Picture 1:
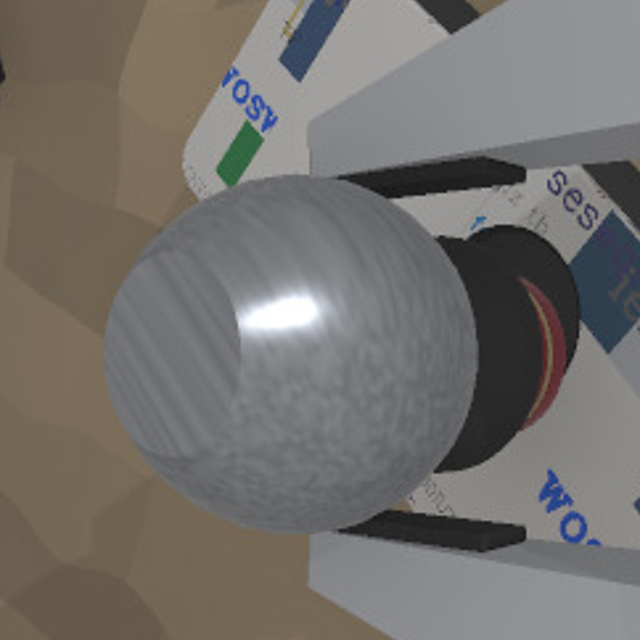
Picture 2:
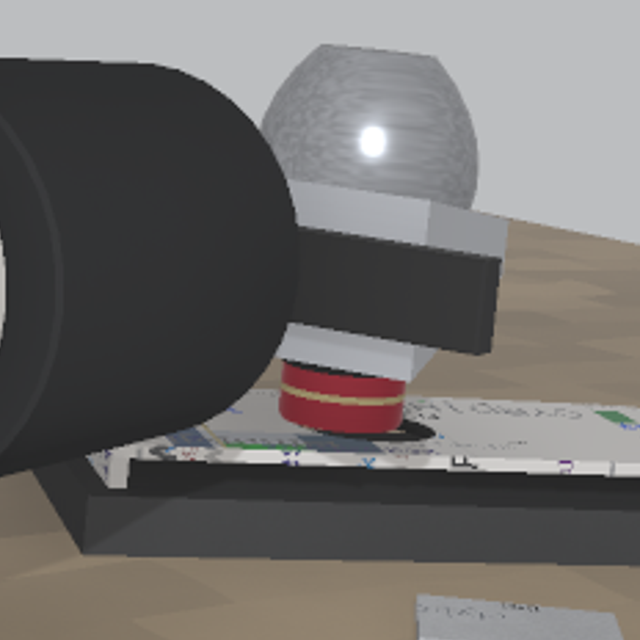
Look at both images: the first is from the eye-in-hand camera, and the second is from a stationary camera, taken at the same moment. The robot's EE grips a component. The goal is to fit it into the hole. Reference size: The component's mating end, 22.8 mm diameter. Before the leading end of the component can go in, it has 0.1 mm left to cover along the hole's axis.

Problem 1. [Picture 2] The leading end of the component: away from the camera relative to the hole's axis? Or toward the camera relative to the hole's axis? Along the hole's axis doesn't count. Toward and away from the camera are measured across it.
away
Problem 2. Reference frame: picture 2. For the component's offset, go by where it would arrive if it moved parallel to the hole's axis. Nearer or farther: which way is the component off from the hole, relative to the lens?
Farther
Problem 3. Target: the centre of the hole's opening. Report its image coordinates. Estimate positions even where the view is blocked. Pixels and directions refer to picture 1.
(502, 317)
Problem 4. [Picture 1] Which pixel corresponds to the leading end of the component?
(501, 354)
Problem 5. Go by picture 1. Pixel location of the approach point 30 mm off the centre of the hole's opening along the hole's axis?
(384, 312)
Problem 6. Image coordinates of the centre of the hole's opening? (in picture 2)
(364, 425)
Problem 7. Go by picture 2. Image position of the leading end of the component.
(339, 420)
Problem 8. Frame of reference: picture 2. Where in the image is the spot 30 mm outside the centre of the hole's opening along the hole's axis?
(381, 263)
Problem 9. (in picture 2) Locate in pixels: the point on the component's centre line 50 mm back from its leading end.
(368, 149)
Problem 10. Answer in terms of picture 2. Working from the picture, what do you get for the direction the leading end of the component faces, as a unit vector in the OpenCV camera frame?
[-0.11, 0.99, 0.11]
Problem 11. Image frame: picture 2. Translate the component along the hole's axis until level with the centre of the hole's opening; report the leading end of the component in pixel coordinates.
(339, 420)
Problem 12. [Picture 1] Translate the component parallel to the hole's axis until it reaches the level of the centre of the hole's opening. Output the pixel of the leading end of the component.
(502, 354)
